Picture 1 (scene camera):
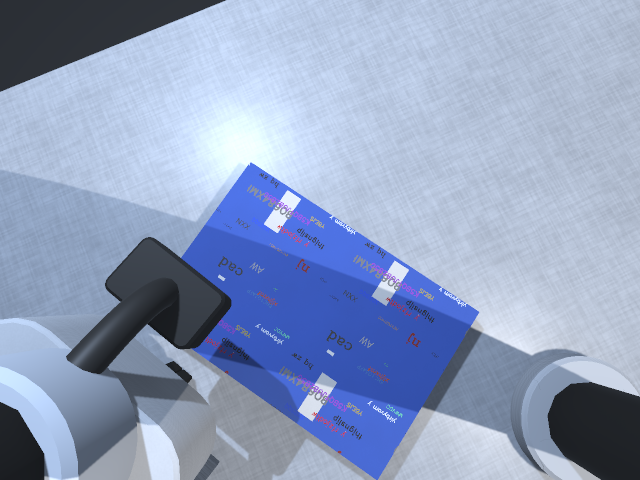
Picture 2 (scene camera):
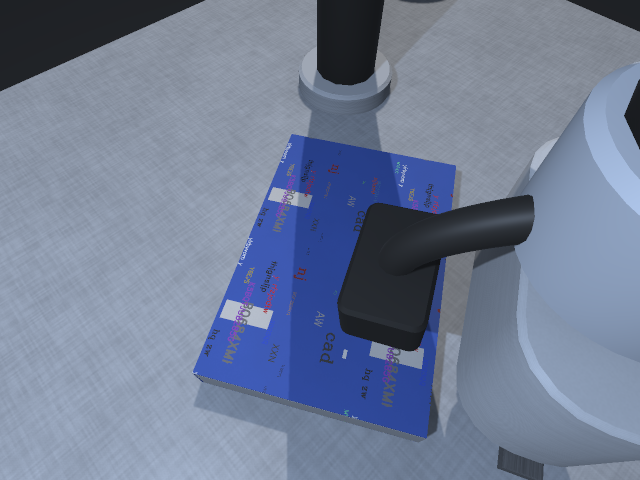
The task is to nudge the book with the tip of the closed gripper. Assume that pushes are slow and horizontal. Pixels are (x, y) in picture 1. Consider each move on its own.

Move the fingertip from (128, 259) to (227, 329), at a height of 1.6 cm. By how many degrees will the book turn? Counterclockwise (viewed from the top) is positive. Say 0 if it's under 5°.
14

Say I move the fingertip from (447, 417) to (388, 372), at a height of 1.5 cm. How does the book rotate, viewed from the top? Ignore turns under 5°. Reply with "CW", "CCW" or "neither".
neither

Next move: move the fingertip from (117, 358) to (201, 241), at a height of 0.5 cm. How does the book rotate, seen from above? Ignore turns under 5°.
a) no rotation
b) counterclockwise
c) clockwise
c

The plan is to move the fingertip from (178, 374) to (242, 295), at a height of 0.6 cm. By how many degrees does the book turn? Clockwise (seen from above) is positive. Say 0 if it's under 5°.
19

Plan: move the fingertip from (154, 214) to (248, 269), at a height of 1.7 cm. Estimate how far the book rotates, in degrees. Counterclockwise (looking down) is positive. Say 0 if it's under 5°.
0

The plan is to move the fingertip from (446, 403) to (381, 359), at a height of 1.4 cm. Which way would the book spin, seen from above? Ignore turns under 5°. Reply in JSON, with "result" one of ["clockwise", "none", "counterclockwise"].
{"result": "none"}

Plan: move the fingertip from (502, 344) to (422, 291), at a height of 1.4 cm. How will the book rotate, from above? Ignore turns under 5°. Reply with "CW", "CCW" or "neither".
CCW

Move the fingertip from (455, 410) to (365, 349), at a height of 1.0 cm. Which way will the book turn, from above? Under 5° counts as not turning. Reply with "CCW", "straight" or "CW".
straight

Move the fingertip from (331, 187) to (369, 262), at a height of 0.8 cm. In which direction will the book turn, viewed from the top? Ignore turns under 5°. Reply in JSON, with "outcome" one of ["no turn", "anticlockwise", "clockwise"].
{"outcome": "clockwise"}

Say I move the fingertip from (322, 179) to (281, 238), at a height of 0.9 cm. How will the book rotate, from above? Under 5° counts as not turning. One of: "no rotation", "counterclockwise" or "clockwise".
counterclockwise

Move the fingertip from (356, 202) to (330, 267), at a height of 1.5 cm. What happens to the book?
It slides along with almost no turn.
